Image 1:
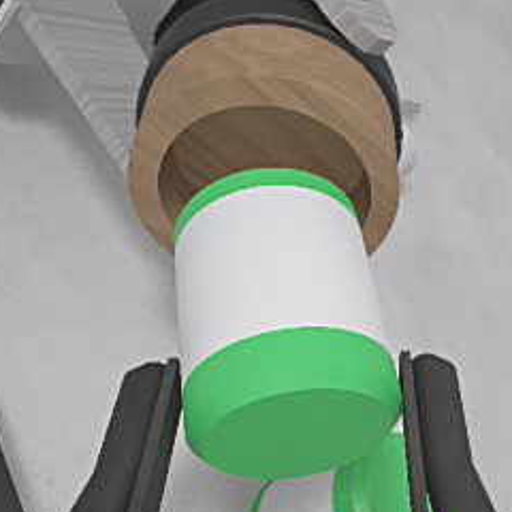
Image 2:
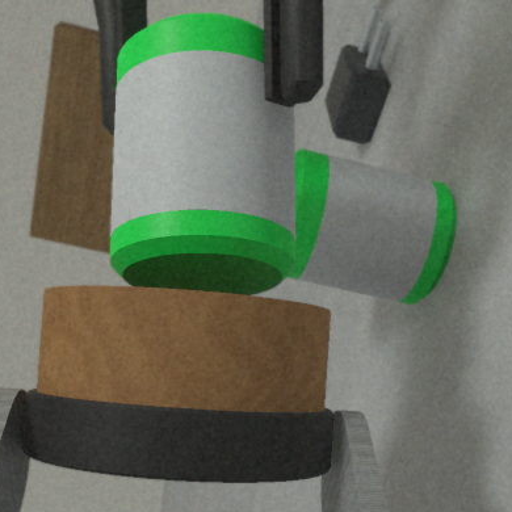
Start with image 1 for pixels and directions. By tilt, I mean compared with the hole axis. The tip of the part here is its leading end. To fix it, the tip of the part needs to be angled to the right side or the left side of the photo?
It needs to be angled to the right side.

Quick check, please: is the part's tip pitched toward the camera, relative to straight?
Yes

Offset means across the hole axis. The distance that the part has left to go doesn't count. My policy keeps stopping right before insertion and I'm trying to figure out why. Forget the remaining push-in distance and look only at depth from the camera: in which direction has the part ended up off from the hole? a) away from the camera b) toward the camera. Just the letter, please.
a
